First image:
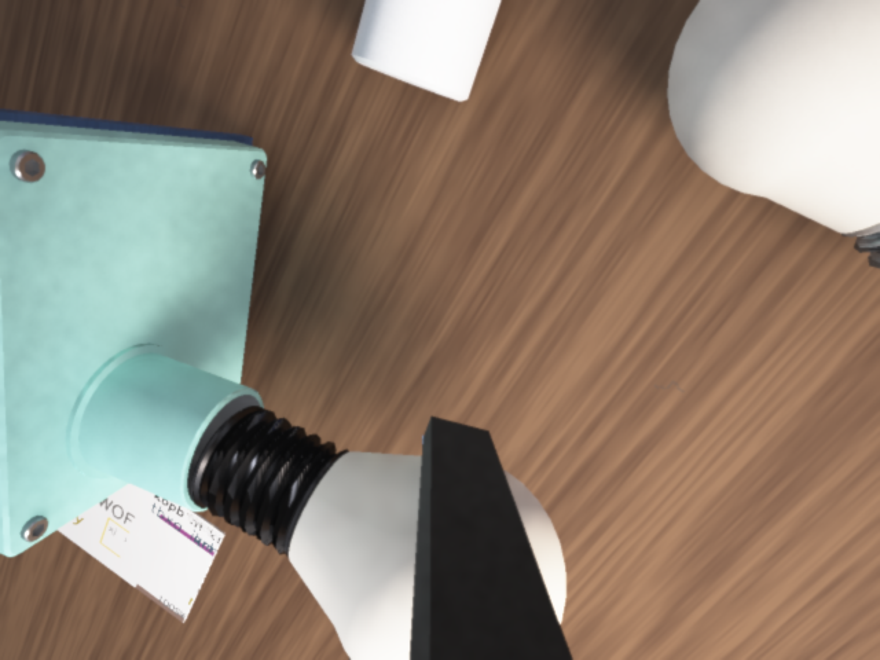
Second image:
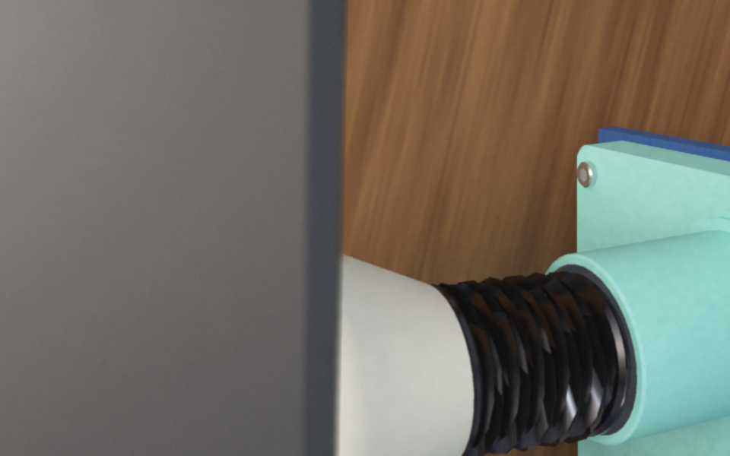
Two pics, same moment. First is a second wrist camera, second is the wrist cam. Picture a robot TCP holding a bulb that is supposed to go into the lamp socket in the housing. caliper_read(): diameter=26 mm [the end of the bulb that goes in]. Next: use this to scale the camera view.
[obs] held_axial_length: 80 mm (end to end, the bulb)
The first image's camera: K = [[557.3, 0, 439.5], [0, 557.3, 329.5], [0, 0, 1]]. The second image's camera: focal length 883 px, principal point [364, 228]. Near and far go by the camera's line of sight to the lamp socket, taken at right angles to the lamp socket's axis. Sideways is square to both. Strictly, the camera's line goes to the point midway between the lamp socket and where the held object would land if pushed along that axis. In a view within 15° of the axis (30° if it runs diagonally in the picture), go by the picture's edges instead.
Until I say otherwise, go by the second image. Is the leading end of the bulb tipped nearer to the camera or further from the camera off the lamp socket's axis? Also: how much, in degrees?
5 degrees further
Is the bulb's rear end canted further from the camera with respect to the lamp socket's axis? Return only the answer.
No
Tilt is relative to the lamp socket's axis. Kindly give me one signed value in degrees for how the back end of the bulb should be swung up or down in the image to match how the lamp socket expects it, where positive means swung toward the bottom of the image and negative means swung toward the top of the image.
+3°
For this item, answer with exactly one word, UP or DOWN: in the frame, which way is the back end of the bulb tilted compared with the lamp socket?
UP
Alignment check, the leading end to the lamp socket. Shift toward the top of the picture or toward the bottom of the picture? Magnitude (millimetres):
0.5 mm up
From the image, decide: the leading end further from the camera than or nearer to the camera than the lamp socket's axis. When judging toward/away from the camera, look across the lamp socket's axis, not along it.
Nearer
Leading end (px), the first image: [229, 453]
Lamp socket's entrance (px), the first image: [227, 449]
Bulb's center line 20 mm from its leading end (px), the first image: [302, 493]
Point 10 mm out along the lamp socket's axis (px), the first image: [265, 464]
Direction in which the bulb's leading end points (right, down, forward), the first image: [-0.89, -0.39, 0.22]
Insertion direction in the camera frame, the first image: [-0.93, -0.30, 0.21]
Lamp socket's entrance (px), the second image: [583, 349]
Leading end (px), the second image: [580, 353]
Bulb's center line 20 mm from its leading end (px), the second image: [465, 368]
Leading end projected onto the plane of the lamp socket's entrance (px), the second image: [588, 351]
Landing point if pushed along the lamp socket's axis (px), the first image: [224, 451]
